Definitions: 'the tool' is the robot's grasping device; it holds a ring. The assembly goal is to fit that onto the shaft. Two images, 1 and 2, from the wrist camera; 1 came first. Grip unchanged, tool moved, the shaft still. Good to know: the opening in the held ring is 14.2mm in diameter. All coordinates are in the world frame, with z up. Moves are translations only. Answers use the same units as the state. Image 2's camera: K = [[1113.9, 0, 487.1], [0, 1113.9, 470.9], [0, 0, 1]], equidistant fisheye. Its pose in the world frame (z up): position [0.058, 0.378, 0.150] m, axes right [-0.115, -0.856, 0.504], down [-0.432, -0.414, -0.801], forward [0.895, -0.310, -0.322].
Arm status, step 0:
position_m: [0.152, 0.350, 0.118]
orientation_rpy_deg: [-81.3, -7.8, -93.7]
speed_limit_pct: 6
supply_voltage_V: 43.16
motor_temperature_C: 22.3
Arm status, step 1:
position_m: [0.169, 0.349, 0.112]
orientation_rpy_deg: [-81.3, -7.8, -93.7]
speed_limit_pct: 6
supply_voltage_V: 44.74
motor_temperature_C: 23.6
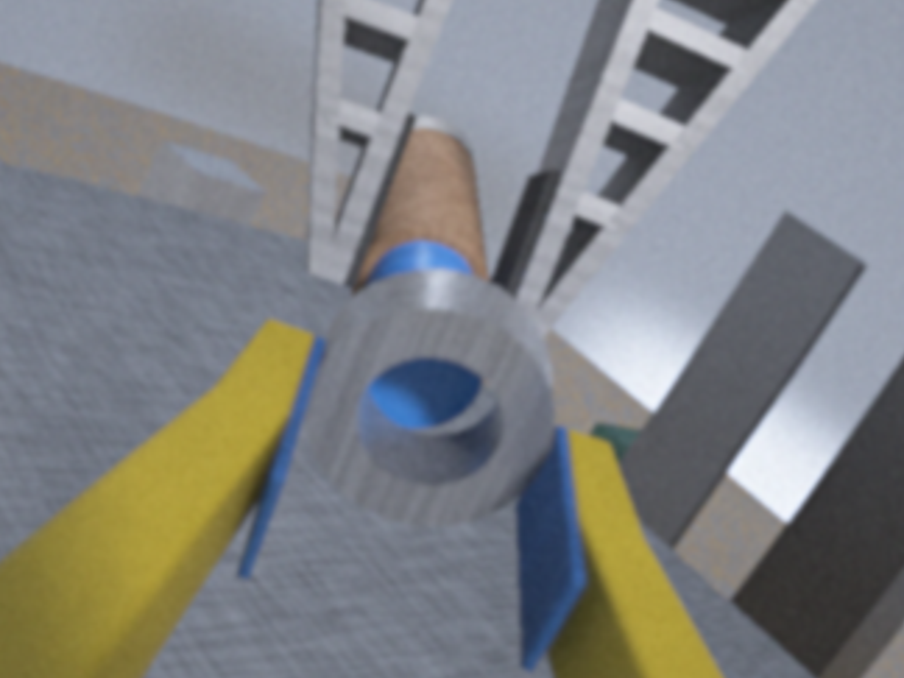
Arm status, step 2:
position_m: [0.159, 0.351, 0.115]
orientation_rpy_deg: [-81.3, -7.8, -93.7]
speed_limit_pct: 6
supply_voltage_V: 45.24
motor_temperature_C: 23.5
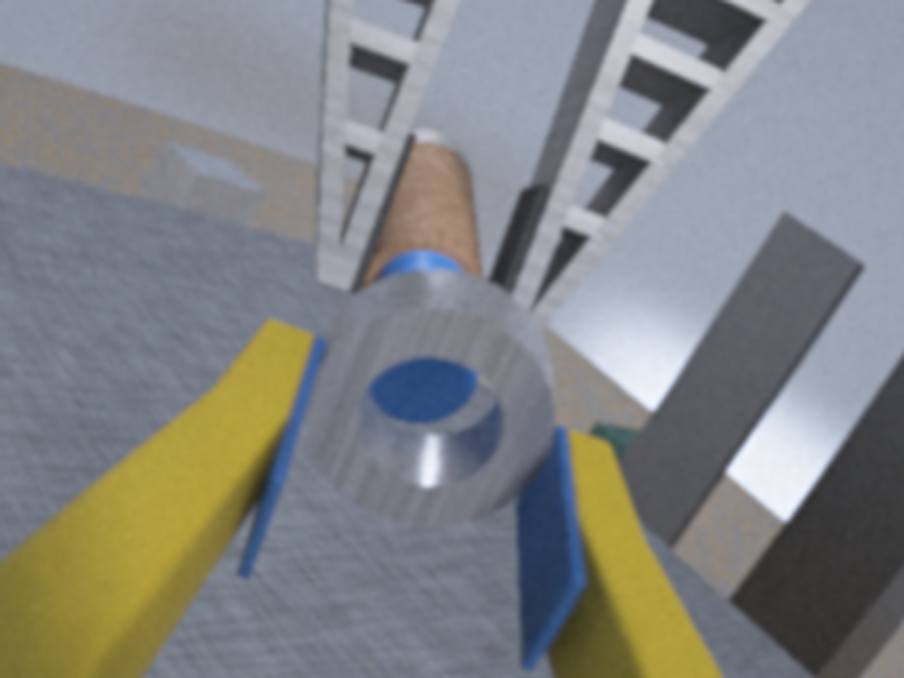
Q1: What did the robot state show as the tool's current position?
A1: [0.159, 0.351, 0.115]
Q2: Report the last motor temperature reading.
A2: 23.5 C
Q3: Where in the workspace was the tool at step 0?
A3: [0.152, 0.350, 0.118]
